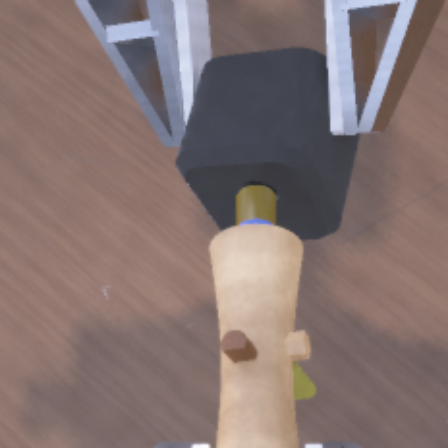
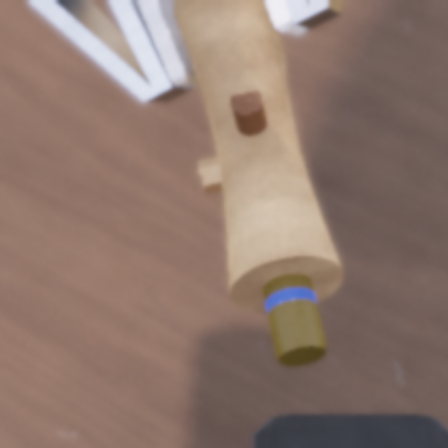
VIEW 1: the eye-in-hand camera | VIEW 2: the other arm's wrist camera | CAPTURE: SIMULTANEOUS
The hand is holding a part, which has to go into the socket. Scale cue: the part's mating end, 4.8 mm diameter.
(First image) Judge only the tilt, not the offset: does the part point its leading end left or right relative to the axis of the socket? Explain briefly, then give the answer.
Leading end at [256, 196]
20 mm back along its center line: [256, 350]
If it were straight, that would be at [217, 346]
The difference has a component of 38.7 px right
At about 8.87 px/mm, that's 38.7 / 8.87 = 4.4 mm
Its rear end leans asin(4.4 / 20) = 13° that way, so its leading end points left
Answer: Left

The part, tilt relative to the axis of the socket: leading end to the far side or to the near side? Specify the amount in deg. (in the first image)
Far side, 2 deg

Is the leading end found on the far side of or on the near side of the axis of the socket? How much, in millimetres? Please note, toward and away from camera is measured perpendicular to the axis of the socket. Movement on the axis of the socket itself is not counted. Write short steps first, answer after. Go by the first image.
The first image: leading end at [256, 196], socket at [258, 193]
The second image: leading end at [302, 356], socket at [342, 428]
Let g be the gap along the axis, d the offset away from the first image's camera, and s the offset to the right in the first image
s ≈ -0.2 mm
In the first image it looks 0.4 mm out along the axis: 0.84 g + 0.55 d = 0.4
In the second image it looks 6.6 mm out along the axis: 0.97 g - 0.19 d - 0.12 s = 6.6
Solving: g = 5.3 mm, d = -7.4 mm
Answer: Near side, 7.4 mm
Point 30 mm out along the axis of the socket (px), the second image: [342, 144]
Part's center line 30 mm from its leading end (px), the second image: [243, 79]
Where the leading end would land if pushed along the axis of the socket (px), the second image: [302, 412]
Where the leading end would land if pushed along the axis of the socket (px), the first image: [265, 159]

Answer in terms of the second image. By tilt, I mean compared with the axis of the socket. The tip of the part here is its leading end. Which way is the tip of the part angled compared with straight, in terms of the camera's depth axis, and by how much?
Toward the camera, 5°

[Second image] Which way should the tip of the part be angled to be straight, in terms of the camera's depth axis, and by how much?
Away from the camera, 5°

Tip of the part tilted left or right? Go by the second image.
Right

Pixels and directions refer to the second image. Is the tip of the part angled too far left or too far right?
Too far right
